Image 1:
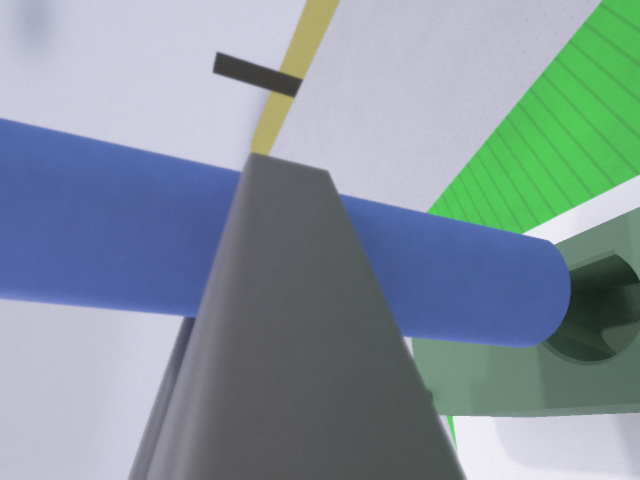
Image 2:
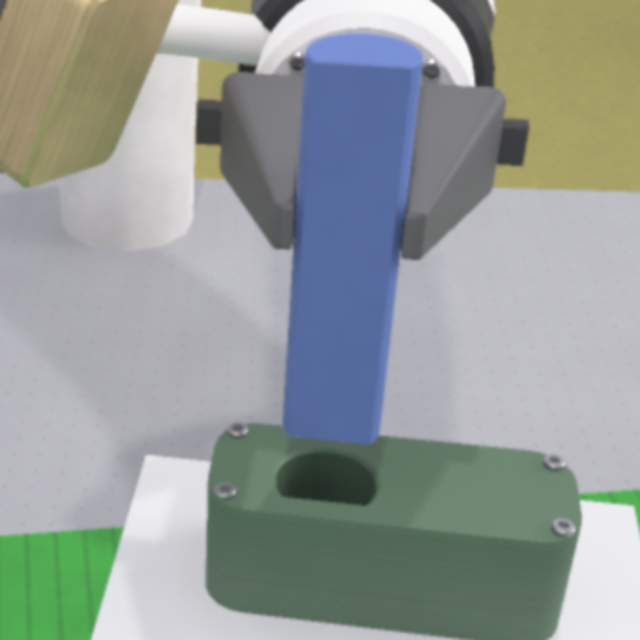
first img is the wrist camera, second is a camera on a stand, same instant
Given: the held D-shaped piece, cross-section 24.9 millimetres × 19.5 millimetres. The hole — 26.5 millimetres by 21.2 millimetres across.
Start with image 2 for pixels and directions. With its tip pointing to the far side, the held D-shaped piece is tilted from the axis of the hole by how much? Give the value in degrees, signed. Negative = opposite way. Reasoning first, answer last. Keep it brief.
Tip at (330, 425)
50 mm back along its center line: (346, 251)
If it were straight, that would be at (346, 252)
The difference has a component of 0.7 px to the far side
At about 2.05 px/mm, that's 0.7 / 2.05 = 0.3 mm
Its rear end leans asin(0.3 / 50) = 0° that way
Answer: 0

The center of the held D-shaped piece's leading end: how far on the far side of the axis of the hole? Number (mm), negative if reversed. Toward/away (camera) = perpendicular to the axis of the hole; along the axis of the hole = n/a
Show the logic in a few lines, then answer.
Image 2: tip at (330, 425), hole at (325, 480)
Image 1: tip at (517, 288), hole at (578, 301)
Let g be the gap along the axis, d the offset away from image 2's camera, and s the offset to the right in image 2
s ≈ 0.0 mm
In image 2 it looks 14.1 mm out along the axis: 0.78 g + 0.62 d = 14.1
In image 1 it looks -0.6 mm across the axis (down is positive): 0.9 d + 0.43 s = -0.6
Solving: g = 18.6 mm, d = -0.7 mm
Answer: -0.7
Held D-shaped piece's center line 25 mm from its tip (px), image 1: (421, 273)
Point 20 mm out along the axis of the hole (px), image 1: (513, 290)
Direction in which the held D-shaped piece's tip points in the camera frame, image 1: [0.92, 0.16, 0.35]
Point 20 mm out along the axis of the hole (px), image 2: (331, 418)
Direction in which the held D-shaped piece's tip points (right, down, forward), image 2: [0.00, 0.84, 0.54]
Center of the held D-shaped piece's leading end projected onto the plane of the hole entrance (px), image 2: (325, 481)
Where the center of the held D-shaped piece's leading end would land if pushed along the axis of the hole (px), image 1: (577, 298)
